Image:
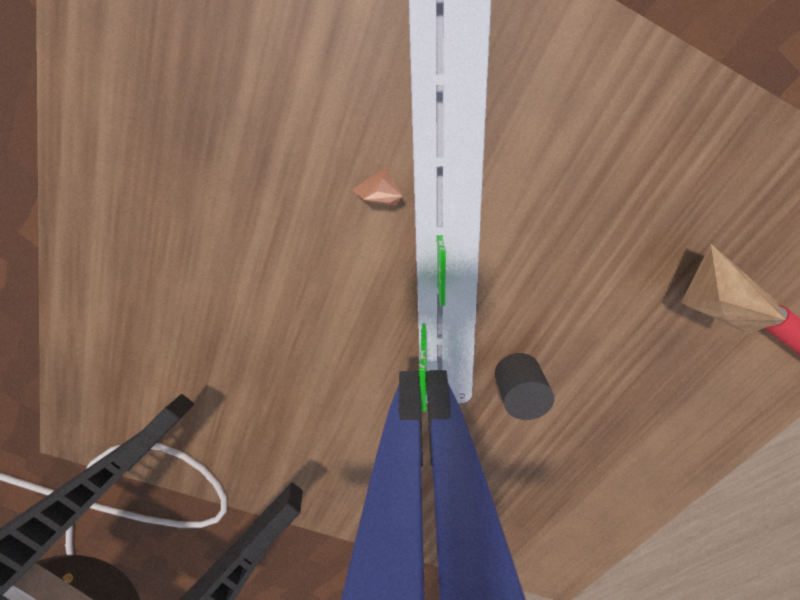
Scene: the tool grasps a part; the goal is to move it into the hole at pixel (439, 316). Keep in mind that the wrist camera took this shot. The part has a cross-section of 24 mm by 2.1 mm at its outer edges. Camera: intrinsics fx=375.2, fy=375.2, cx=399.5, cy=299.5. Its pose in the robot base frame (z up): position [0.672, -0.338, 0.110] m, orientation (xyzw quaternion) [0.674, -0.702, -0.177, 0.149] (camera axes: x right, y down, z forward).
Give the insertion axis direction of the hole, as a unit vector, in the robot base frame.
[0.00, 0.00, -1.00]
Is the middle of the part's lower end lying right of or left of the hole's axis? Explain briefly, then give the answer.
Leading end at (424,343), hole at (439,316)
Gap along the axis ≈ 2.3 mm
Pushed straight in, it lands at (424,340)
Its miss has a component of 17.6 px left
Scale that way ≈ 2.08 px/mm
Offset = 17.6 / 2.08 = 8.5 mm
Answer: left
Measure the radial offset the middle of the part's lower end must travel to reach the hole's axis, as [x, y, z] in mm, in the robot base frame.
[13.2, -7.6, 0.0]
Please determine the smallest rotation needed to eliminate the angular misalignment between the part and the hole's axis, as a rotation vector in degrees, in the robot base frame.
[3, 5, 0]
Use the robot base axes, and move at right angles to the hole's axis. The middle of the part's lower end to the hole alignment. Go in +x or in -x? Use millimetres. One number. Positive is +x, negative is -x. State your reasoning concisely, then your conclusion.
Move right ≈ 8.4 mm, along [0.07, -1.00, 0.00]
Move away from the camera ≈ -12.6 mm, along [-1.00, -0.07, 0.00]
x: 8.4 × 0.07 + -12.6 × -1.0 = 13.2 mm
Answer: 13.2
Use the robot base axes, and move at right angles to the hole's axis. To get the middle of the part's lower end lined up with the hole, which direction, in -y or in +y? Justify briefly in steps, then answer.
Move right ≈ 8.4 mm, along [0.07, -1.00, 0.00]
Move away from the camera ≈ -12.6 mm, along [-1.00, -0.07, 0.00]
y: 8.4 × -1.0 + -12.6 × -0.07 = -7.5 mm
Answer: -y
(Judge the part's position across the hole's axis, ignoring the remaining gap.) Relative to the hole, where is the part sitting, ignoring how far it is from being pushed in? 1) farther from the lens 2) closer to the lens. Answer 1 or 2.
1
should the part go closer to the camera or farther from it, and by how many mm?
closer to the camera, 12.6 mm
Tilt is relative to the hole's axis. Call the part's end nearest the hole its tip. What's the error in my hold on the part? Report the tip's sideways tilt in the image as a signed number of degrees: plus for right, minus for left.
3°
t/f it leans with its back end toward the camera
false
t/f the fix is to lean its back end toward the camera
true
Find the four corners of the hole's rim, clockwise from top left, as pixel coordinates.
(436,293), (442,293), (442,338), (437,338)
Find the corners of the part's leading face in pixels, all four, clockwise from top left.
(421,323), (426,323), (427,362), (423,362)
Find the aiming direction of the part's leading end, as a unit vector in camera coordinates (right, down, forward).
[0.08, -0.52, 0.85]
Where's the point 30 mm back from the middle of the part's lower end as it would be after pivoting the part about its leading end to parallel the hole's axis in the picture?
(426,383)
